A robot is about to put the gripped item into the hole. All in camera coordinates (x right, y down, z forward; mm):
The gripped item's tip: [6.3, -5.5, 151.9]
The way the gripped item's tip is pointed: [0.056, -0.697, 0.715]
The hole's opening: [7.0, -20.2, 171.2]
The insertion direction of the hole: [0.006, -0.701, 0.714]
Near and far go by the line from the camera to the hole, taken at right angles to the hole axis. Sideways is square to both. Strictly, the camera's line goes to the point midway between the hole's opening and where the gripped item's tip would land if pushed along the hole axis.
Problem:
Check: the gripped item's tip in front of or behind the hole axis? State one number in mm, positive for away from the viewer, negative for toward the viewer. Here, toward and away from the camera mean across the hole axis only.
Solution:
-3.1

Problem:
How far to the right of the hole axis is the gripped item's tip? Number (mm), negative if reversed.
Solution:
-0.3

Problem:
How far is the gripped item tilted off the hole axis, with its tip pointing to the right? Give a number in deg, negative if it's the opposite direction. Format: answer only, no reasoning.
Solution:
3

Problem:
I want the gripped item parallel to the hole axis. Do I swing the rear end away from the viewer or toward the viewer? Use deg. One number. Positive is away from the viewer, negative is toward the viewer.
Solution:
0
